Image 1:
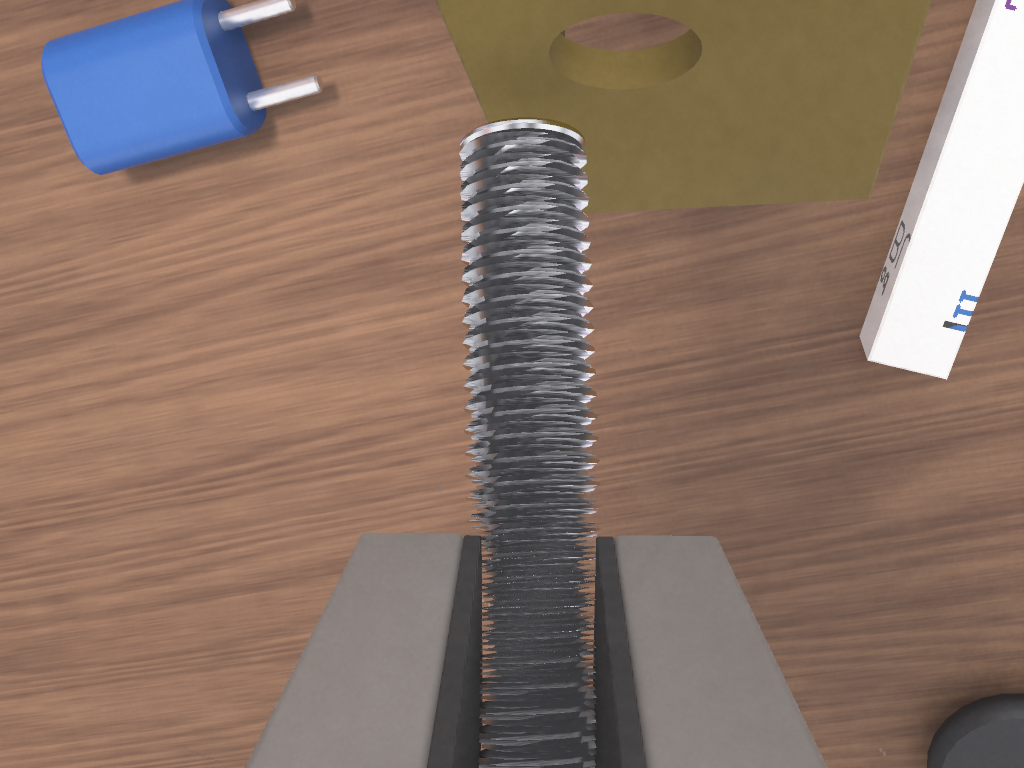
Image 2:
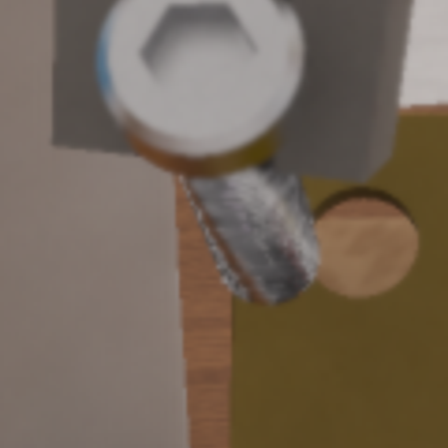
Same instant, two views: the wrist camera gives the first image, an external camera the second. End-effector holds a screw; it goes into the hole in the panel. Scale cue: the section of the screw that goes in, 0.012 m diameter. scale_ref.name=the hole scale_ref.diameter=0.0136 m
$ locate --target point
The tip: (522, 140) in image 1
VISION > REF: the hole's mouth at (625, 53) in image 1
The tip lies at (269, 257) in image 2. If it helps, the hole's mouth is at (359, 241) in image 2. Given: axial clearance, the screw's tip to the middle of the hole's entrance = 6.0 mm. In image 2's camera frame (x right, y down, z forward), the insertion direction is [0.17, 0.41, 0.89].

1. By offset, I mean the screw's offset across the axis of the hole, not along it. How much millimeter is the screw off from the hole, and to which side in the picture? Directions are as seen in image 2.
10.5 mm to the left

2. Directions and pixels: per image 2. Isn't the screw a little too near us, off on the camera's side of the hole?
Yes

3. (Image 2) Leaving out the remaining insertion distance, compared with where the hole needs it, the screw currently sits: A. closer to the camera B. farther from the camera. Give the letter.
A

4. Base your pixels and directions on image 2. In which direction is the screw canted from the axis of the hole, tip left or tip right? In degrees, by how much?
Left, 1°

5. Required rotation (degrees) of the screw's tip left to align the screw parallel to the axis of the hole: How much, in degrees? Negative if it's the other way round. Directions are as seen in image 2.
-1

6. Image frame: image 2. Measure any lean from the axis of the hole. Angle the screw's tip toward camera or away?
toward
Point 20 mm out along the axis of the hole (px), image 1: (627, 266)
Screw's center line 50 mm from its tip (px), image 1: (539, 699)
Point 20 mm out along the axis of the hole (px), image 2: (343, 180)
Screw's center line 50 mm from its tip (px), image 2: (220, 117)
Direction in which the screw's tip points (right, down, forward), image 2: [0.14, 0.36, 0.92]
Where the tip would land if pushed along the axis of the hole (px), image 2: (275, 274)
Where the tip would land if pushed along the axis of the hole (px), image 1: (523, 81)
